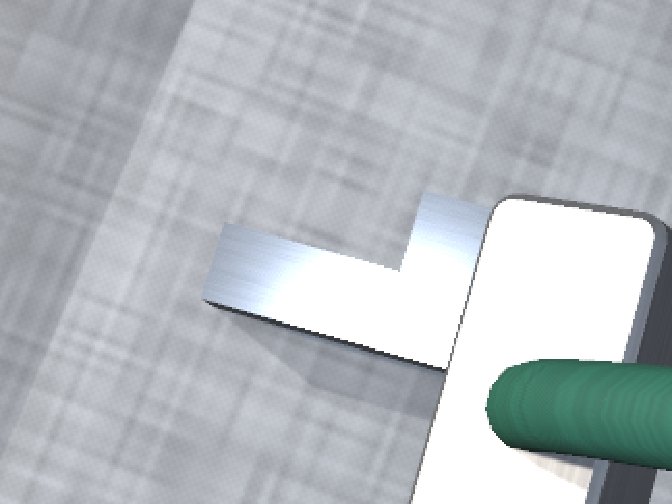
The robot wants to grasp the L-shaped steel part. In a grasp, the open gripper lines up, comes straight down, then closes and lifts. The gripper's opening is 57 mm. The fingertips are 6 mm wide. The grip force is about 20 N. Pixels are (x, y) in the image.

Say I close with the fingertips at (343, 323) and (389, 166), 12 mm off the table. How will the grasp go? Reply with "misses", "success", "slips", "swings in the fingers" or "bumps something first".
bumps something first
